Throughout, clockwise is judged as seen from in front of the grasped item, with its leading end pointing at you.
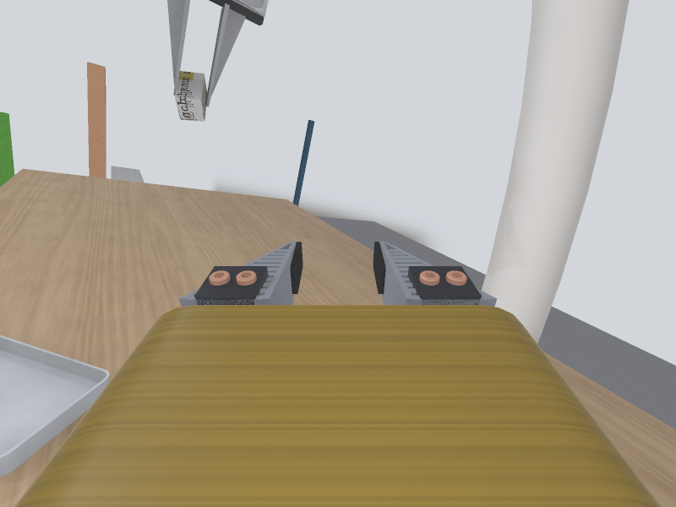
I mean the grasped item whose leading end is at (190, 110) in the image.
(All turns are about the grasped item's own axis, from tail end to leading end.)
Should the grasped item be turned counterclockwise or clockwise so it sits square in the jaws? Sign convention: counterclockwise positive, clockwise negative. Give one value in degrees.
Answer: -18.4
